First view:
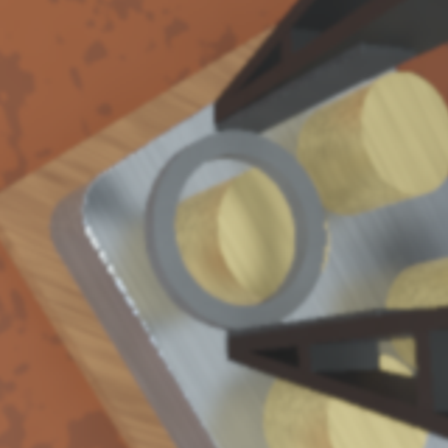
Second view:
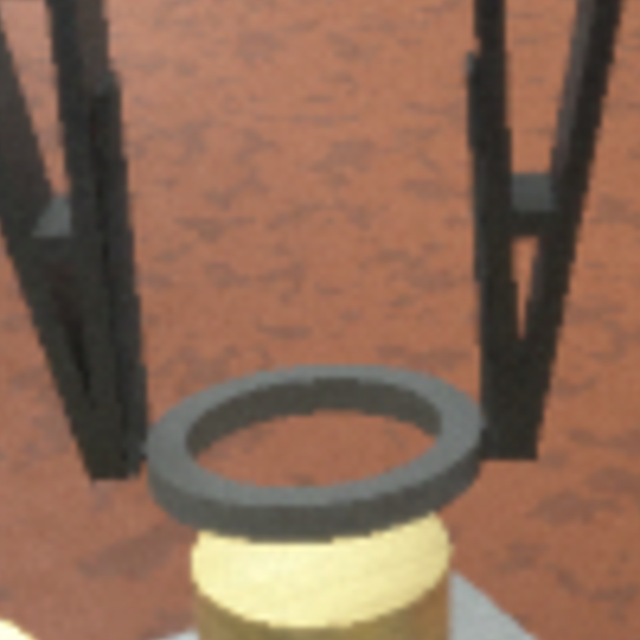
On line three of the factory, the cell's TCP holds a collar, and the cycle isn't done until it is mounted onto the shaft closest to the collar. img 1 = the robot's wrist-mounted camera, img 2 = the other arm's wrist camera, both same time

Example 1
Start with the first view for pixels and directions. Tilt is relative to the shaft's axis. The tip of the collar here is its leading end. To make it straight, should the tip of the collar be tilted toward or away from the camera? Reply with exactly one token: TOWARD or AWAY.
TOWARD

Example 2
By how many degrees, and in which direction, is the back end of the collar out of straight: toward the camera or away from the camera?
5°, toward the camera

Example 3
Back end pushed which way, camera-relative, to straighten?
Away from the camera.

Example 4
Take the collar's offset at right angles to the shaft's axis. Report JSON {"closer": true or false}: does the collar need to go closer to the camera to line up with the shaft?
{"closer": false}

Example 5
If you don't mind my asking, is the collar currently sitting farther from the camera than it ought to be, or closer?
closer

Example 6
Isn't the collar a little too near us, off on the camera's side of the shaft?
Yes
